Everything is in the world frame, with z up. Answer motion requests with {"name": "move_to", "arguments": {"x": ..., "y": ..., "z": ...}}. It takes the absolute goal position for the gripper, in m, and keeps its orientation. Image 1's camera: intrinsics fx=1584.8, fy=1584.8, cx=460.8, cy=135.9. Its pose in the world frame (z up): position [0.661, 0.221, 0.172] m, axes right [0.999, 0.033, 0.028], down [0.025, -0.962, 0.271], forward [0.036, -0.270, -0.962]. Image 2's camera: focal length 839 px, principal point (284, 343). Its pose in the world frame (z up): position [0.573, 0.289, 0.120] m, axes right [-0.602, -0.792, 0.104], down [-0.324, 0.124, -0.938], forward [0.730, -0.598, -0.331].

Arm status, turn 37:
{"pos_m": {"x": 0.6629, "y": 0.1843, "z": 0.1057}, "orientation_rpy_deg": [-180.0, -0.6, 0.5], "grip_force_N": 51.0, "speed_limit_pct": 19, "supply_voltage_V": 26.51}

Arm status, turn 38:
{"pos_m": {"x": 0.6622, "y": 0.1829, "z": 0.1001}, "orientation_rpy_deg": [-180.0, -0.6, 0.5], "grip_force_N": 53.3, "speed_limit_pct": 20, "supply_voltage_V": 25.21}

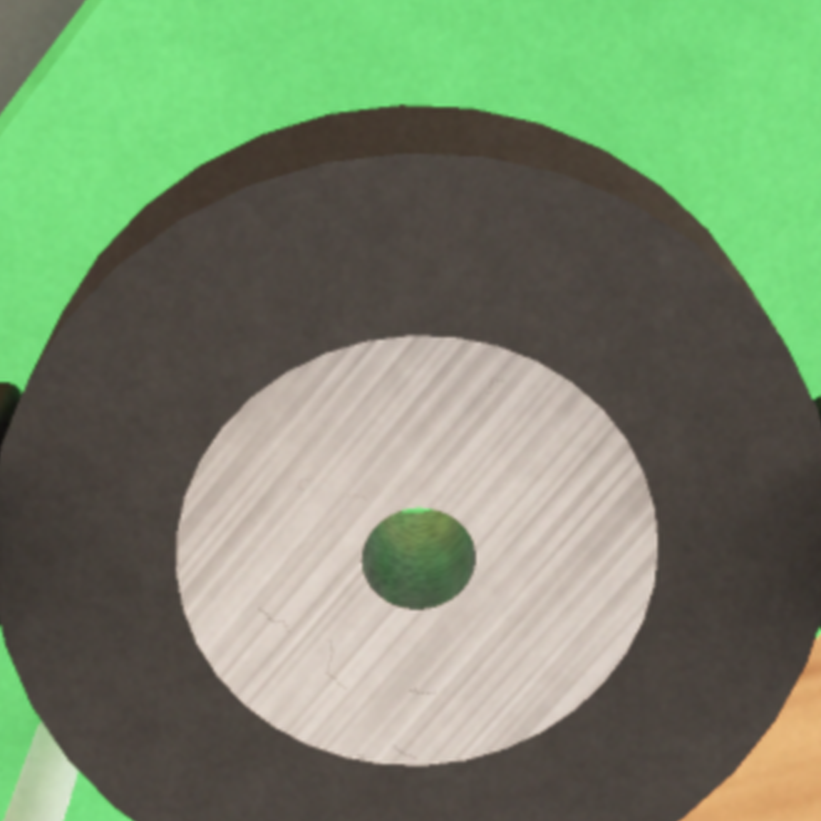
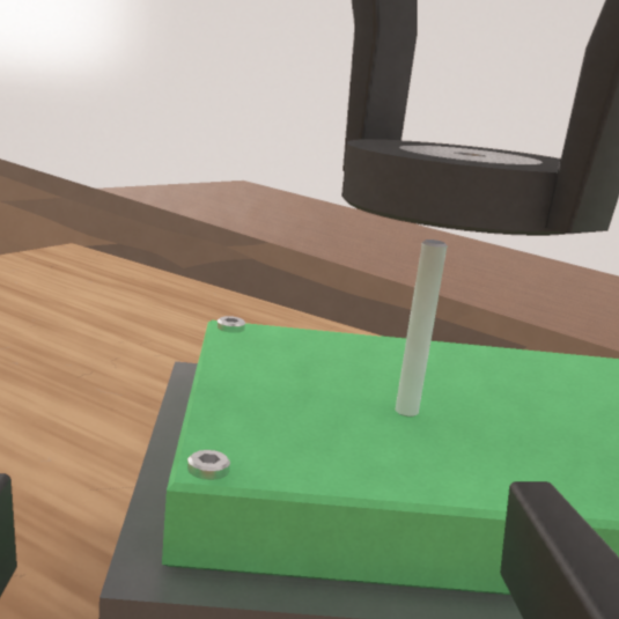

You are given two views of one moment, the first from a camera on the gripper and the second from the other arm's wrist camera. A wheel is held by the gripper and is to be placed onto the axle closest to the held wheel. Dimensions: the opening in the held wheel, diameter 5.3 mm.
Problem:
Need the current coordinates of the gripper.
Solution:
{"x": 0.6622, "y": 0.1829, "z": 0.1001}
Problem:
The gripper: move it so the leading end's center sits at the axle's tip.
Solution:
{"name": "move_to", "arguments": {"x": 0.6671, "y": 0.1823, "z": 0.0939}}
